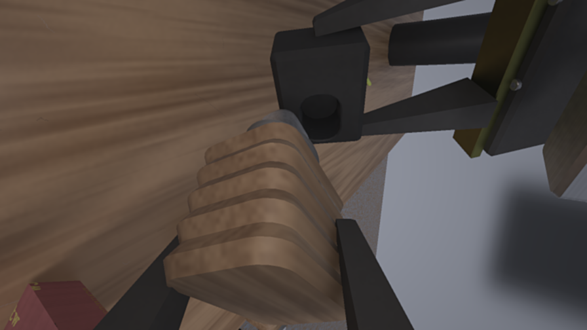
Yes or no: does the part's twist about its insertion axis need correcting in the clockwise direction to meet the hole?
Yes
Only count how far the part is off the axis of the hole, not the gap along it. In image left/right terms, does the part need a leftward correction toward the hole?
No
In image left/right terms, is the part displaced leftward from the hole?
Yes
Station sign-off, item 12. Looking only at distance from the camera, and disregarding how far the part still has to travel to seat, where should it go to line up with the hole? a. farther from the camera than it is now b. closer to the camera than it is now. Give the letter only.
b
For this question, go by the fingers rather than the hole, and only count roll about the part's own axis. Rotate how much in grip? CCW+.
-25°
